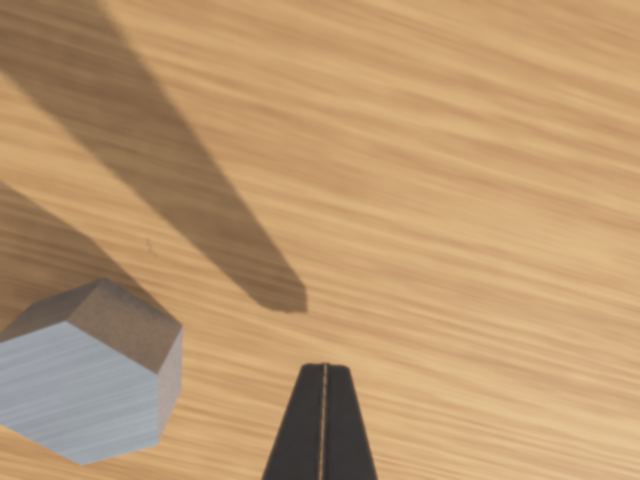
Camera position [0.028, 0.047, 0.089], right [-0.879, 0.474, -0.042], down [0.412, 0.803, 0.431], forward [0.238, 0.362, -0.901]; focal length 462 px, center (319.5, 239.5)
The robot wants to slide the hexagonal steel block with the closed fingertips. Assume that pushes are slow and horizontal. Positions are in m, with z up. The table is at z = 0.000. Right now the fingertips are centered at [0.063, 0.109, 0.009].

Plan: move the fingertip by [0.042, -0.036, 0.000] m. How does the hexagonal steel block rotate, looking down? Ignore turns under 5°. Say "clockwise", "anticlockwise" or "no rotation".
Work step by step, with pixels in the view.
The push goes from [325, 371] to [75, 322].
In the view, it goes mostly left.
The center of mass is at [93, 372].
The push's line passes above the center of mass.
Pushing left, above the center of mass, turns it counterclockwise.
Answer: anticlockwise

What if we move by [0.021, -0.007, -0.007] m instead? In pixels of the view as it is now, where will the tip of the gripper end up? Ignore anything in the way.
[234, 361]
